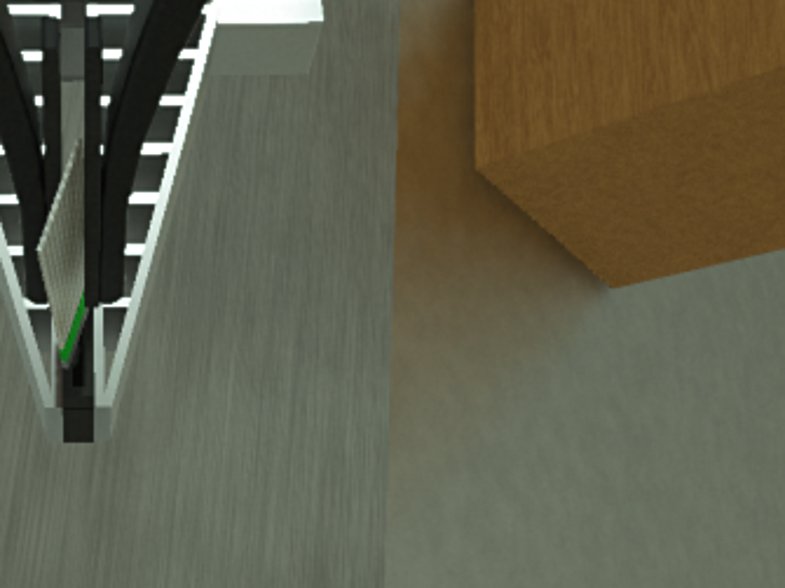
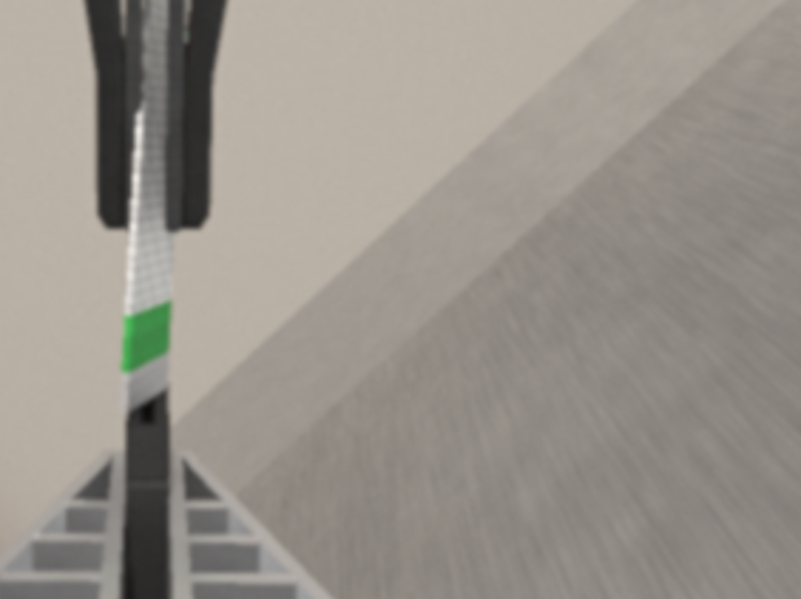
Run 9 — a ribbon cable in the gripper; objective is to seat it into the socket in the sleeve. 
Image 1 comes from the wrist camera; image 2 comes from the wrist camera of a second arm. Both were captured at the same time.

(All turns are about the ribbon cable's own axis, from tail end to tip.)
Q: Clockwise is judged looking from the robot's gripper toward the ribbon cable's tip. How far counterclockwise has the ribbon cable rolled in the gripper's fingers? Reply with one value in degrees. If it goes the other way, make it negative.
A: -19
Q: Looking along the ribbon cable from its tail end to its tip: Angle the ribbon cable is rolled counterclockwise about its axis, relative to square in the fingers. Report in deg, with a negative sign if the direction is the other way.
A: -19
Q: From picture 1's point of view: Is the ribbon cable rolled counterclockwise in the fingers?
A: no
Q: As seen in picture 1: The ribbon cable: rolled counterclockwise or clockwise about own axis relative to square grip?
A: clockwise
